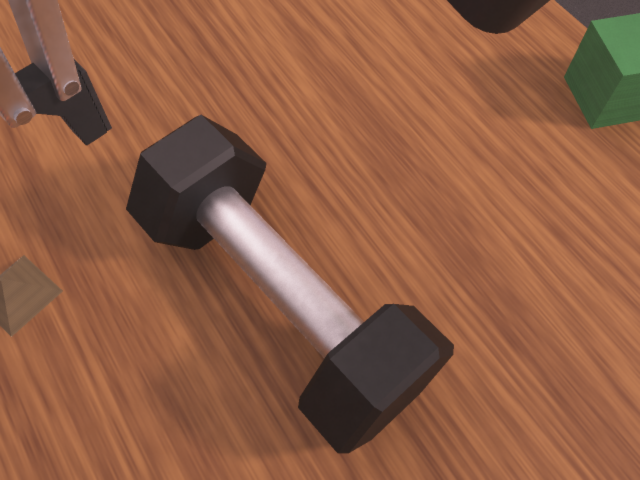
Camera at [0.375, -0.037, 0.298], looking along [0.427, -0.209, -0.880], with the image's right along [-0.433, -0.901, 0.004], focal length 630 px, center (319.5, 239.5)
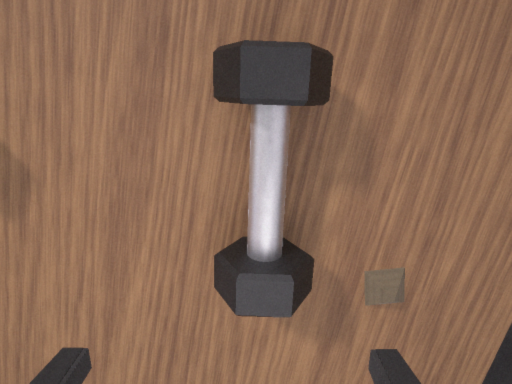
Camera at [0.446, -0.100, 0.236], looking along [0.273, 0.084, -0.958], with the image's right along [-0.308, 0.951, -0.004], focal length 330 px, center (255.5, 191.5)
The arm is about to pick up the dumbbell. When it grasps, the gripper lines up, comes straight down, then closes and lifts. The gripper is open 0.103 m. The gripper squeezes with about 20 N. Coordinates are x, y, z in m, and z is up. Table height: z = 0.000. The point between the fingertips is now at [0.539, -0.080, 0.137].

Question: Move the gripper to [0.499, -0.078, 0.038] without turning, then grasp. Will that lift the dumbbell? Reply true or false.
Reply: false

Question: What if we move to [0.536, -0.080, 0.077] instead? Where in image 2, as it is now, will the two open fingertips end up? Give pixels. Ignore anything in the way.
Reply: [145, 269] and [335, 269]

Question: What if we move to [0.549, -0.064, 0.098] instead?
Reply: [158, 321] and [366, 322]
